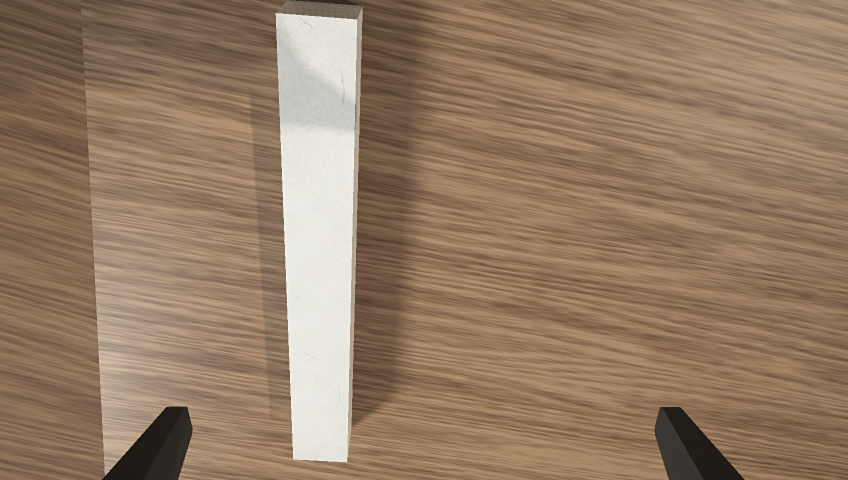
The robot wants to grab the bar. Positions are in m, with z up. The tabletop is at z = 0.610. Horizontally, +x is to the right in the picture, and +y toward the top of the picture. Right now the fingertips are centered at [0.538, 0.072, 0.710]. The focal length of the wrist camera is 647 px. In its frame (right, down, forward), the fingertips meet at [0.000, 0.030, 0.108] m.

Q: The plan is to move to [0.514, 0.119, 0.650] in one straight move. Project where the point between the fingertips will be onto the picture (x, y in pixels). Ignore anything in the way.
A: [308, 40]

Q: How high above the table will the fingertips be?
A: 0.040 m

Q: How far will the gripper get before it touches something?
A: All the way

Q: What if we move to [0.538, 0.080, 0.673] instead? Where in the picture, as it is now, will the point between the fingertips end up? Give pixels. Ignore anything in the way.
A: [423, 256]

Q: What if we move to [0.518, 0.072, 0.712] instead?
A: [301, 425]

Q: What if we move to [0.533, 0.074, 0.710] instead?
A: [396, 409]

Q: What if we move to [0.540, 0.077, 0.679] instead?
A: [434, 286]
